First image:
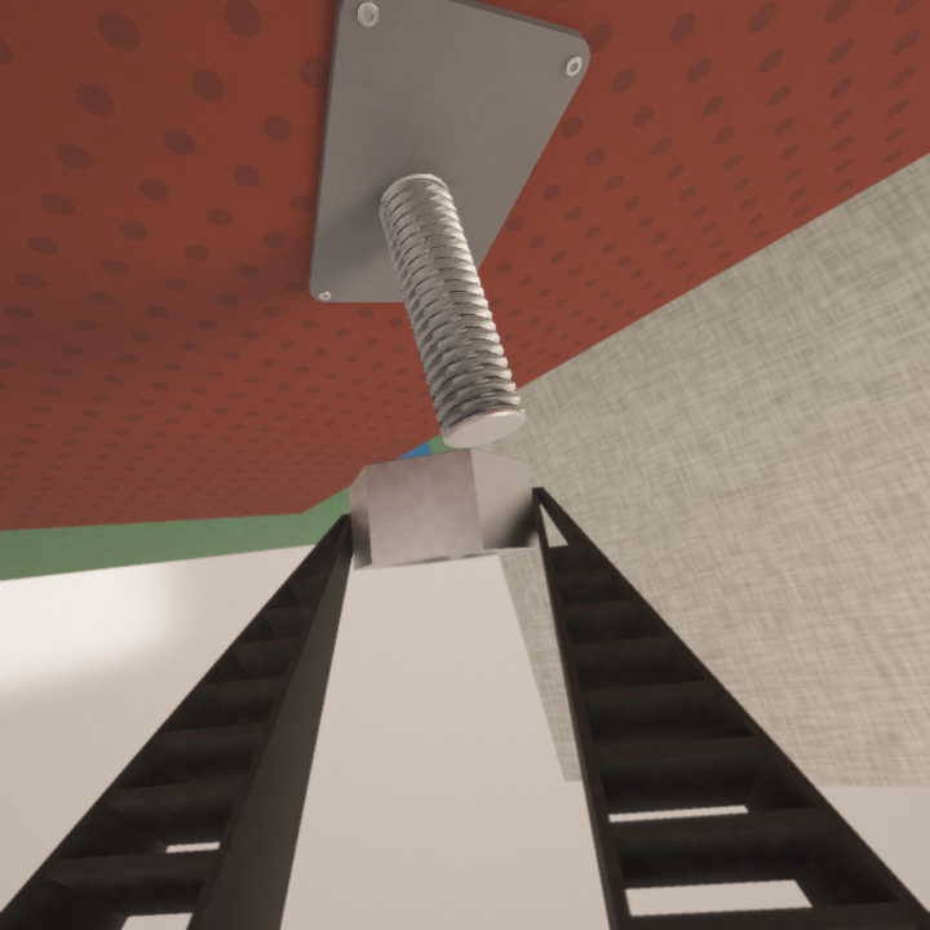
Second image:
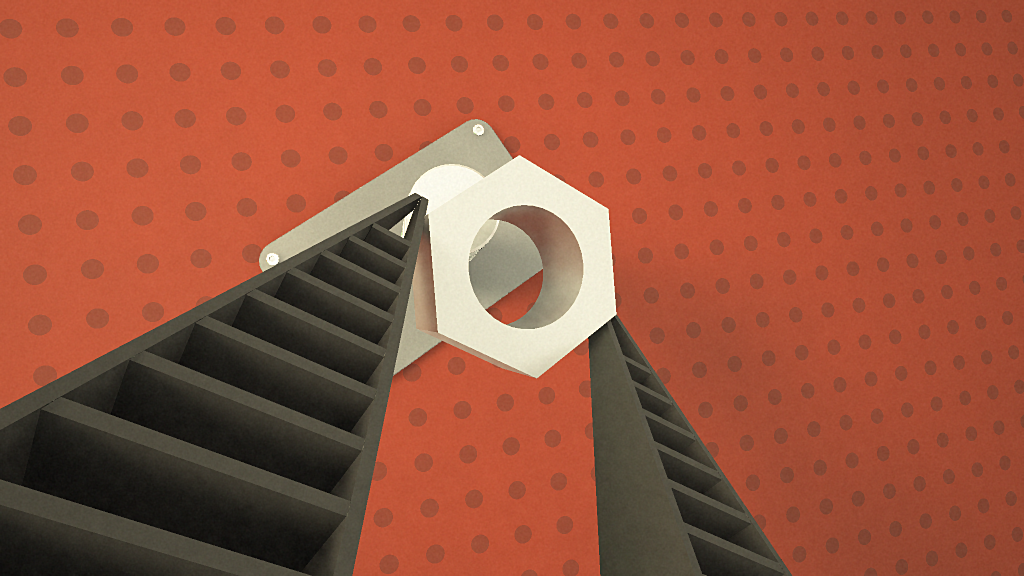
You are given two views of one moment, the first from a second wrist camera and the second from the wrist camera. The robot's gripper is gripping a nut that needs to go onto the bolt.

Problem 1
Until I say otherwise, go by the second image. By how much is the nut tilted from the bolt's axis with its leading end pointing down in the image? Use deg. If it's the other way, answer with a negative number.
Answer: -3

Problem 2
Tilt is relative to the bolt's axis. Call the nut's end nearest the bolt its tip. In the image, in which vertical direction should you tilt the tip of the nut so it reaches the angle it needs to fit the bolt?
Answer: Down

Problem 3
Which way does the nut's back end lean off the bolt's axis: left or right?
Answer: Right

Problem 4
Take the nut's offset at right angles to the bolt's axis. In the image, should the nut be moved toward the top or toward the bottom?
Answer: Top

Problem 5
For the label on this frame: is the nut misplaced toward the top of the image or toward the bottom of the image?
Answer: Bottom

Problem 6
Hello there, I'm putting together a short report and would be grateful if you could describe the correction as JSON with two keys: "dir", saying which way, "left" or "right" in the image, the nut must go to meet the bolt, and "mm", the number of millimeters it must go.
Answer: {"dir": "left", "mm": 8.0}

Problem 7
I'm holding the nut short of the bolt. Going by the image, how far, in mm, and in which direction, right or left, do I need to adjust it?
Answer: 8.0 mm, left
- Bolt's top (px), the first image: [485, 432]
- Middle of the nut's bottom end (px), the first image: [435, 473]
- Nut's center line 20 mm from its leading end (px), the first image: [444, 557]
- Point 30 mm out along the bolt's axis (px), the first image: [518, 540]
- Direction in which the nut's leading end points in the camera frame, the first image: [-0.12, -0.96, 0.25]
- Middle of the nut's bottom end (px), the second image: [494, 272]
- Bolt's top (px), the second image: [455, 208]
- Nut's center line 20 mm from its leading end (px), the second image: [527, 267]
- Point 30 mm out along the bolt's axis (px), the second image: [473, 174]
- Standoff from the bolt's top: 10.2 mm
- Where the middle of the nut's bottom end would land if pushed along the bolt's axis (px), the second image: [486, 277]
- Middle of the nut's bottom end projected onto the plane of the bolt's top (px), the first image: [425, 435]

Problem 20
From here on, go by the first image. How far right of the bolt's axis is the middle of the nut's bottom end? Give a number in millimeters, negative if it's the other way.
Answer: -15.1
